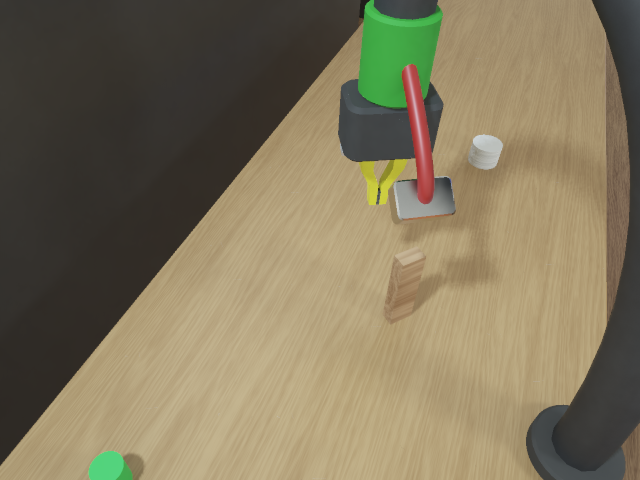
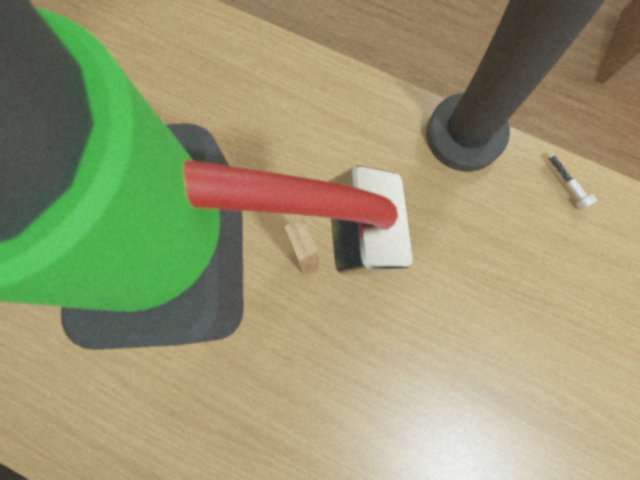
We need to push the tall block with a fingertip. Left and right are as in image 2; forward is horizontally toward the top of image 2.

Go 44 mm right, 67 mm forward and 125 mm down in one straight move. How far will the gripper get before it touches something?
About 112 mm
